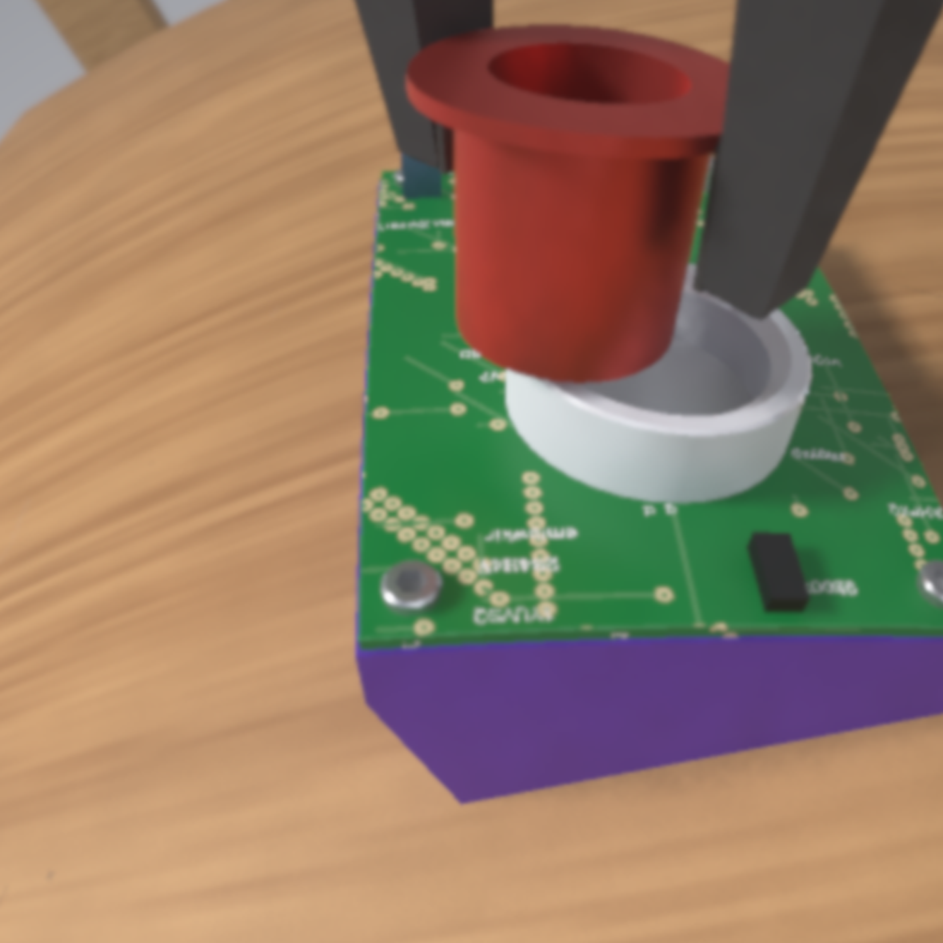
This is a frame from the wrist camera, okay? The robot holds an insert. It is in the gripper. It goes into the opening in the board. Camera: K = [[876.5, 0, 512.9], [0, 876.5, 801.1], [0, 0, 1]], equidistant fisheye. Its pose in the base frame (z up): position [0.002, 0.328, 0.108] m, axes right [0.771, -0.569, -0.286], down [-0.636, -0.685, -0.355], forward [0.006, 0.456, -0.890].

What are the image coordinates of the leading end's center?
[565, 317]

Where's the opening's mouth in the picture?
[663, 331]

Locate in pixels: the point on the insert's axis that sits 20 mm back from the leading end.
[580, 161]

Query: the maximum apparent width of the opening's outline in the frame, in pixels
230

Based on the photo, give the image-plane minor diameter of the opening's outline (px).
125

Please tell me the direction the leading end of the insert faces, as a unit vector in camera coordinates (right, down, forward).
[-0.03, 0.39, 0.92]

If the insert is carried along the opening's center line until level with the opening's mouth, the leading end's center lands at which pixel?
[564, 333]

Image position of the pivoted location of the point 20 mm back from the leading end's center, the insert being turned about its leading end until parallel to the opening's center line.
[581, 161]

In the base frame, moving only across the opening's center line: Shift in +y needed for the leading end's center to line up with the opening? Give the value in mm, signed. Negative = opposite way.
-5

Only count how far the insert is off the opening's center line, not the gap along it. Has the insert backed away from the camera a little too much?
No

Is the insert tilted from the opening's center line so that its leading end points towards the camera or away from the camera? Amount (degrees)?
0 deg

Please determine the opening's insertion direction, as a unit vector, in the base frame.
[-0.27, 0.17, -0.95]

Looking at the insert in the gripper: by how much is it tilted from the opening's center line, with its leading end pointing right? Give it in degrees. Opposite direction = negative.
0

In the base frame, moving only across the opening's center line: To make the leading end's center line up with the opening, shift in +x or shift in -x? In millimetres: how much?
10 mm +x

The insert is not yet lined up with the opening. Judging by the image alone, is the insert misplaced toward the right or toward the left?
Toward the left

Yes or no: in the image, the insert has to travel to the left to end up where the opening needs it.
No

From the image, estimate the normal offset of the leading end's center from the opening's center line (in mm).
12

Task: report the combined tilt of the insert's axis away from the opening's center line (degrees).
0
